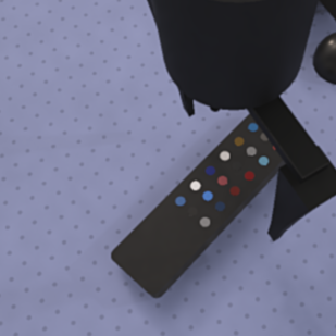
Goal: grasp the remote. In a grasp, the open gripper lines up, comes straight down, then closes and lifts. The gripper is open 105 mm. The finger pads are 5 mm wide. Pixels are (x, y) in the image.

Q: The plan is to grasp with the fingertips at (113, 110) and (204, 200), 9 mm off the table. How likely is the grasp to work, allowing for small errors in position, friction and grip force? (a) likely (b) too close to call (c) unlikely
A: c
